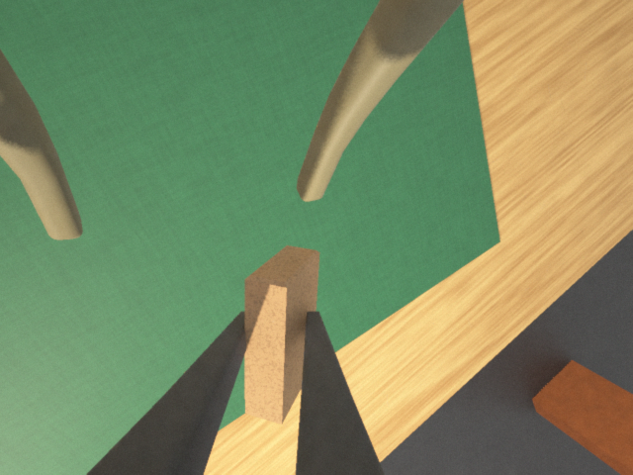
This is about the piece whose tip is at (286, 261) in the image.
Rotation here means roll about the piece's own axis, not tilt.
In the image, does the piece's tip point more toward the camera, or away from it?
Toward
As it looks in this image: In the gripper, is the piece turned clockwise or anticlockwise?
Clockwise
